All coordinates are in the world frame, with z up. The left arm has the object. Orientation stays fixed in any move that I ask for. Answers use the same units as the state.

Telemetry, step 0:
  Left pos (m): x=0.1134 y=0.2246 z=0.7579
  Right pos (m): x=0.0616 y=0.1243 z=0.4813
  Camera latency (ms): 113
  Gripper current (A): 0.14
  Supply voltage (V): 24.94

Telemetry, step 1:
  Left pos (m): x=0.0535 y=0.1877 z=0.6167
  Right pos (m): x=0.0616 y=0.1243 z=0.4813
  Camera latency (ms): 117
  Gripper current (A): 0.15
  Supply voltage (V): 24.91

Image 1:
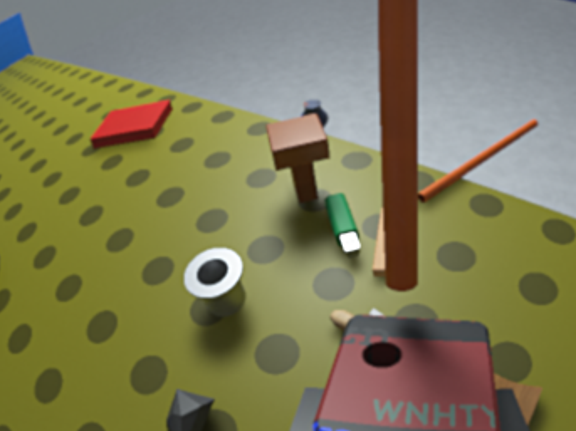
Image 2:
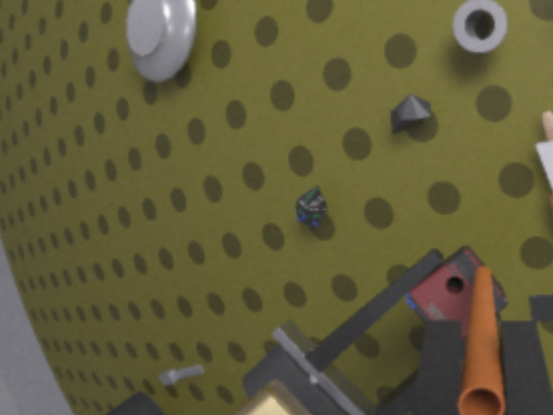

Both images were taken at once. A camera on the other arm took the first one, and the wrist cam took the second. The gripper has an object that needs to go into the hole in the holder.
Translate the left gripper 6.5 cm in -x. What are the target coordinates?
x=-0.0115 y=0.1877 z=0.6167
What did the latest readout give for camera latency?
117 ms
